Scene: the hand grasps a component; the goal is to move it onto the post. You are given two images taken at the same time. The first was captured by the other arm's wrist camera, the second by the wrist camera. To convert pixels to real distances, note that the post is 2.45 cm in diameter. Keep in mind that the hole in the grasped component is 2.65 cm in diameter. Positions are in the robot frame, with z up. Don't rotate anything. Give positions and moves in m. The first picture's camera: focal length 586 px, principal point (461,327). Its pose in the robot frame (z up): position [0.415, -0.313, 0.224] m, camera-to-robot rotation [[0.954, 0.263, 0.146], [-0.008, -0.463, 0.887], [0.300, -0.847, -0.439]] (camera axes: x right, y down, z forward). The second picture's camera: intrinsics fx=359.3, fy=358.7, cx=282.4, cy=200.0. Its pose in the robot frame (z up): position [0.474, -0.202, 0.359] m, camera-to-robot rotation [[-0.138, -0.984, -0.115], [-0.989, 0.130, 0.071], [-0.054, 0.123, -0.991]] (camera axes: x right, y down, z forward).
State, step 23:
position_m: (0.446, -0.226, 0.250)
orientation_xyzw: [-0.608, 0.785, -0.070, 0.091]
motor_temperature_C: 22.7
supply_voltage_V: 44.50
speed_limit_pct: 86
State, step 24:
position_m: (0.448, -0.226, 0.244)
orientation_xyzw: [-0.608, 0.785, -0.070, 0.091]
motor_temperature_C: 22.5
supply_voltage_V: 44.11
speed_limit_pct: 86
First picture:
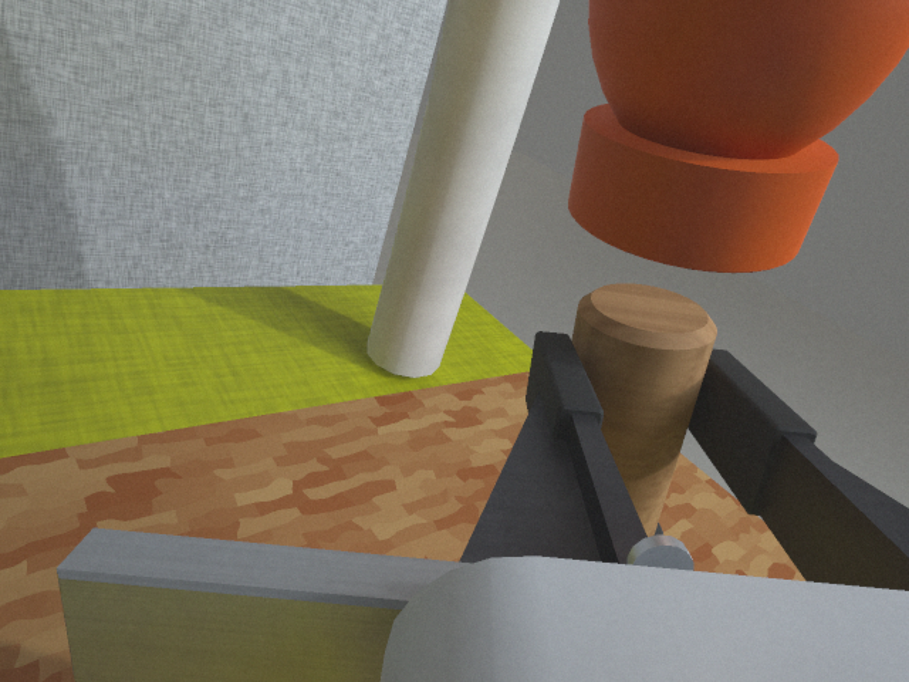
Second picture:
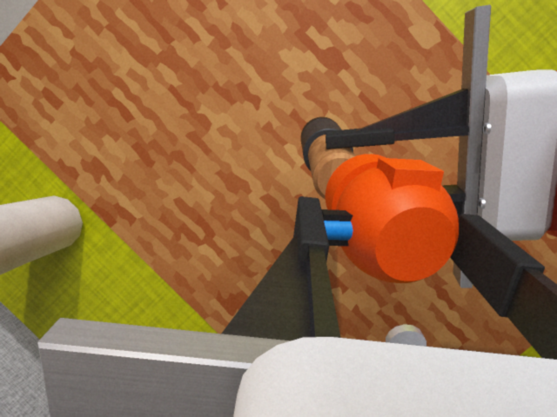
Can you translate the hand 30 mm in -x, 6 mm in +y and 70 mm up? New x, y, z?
(0.418, -0.220, 0.314)
